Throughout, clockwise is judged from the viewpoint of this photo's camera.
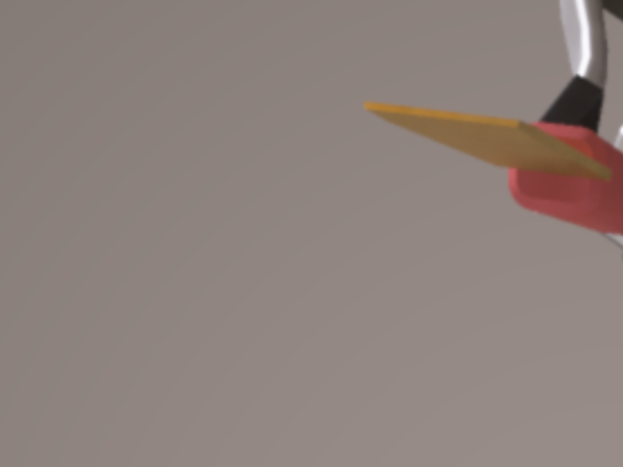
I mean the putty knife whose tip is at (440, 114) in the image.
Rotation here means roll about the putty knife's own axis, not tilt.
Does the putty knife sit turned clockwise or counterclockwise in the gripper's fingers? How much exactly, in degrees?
24 degrees counterclockwise
